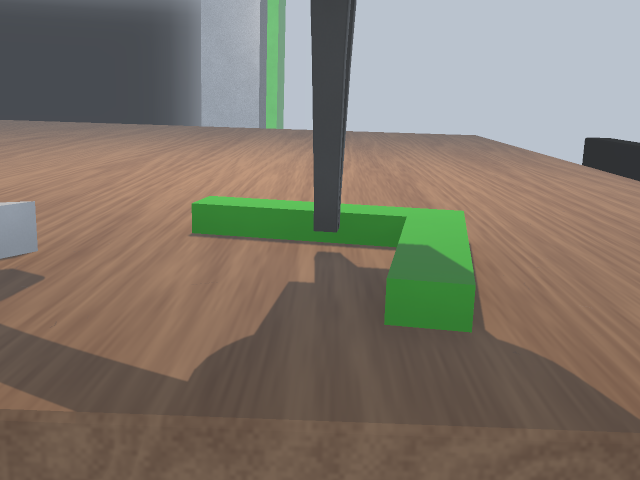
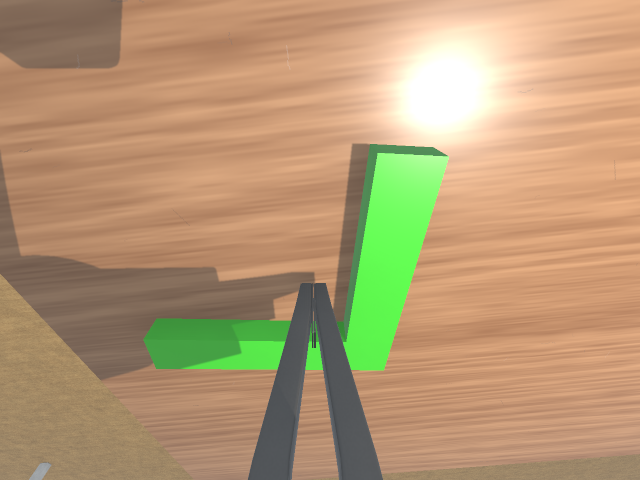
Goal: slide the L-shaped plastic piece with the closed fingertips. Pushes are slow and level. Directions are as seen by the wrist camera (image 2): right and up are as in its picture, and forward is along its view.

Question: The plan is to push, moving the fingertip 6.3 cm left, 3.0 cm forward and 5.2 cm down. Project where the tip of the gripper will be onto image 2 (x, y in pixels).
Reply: (221, 359)

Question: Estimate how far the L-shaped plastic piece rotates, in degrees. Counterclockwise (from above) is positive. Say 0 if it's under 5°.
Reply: 14
